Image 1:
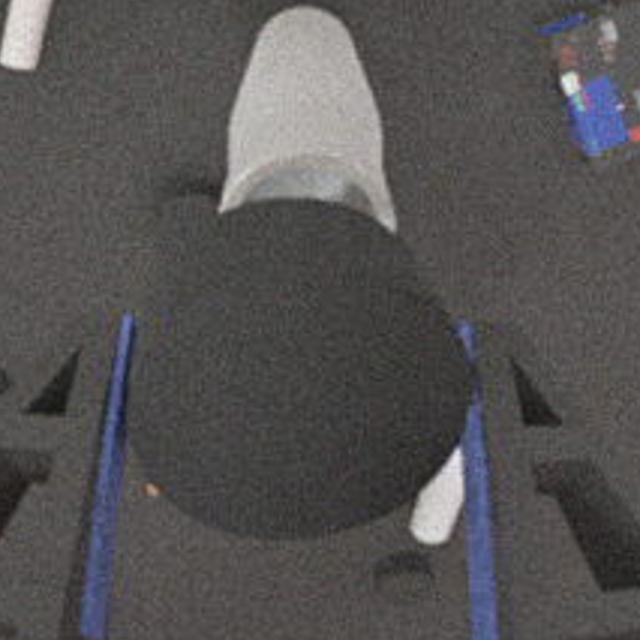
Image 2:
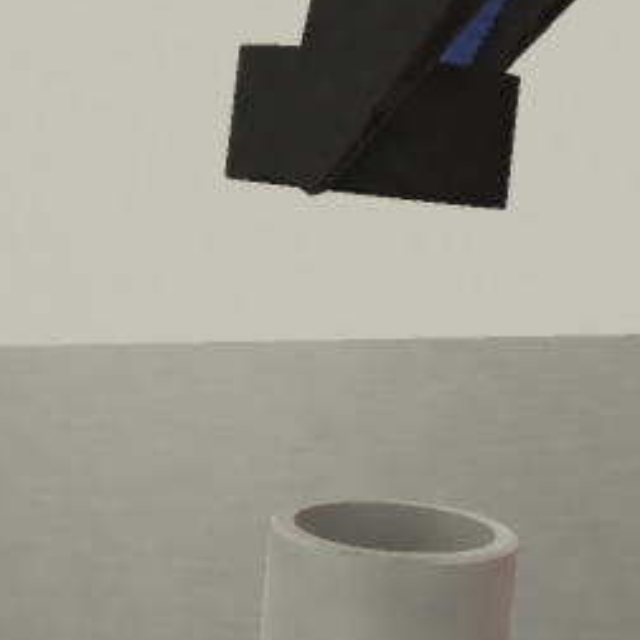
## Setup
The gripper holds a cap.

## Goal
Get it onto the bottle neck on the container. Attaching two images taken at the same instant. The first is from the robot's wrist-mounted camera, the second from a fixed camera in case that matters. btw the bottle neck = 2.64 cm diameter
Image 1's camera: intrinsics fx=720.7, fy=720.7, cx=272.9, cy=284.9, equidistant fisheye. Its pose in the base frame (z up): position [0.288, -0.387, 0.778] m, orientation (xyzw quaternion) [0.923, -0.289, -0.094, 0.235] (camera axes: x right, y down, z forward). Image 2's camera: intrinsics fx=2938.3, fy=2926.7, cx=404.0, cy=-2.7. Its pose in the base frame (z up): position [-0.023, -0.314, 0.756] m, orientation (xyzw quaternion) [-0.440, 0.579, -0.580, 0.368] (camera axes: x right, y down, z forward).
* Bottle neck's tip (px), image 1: (306, 235)
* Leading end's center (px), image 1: (286, 334)
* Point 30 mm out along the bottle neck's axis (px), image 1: (306, 352)
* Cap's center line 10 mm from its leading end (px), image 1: (299, 395)
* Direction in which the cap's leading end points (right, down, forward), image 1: [-0.10, -0.48, 0.87]
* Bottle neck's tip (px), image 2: (394, 526)
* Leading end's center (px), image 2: (364, 193)
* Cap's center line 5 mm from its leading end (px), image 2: (370, 146)
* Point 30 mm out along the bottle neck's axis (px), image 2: (418, 246)
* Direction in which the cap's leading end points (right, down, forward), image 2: [-0.11, 0.99, -0.08]
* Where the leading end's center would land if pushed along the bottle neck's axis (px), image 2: (337, 523)
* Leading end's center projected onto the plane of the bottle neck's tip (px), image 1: (291, 199)

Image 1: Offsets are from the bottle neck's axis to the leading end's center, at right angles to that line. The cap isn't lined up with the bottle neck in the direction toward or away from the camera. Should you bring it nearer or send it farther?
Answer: Farther

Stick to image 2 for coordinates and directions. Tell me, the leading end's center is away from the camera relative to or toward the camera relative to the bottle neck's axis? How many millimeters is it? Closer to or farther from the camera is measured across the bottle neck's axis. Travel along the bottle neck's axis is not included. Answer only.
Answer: Toward, 0.6 mm

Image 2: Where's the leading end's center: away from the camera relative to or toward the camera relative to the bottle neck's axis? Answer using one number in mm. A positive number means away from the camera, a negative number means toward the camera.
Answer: -0.6
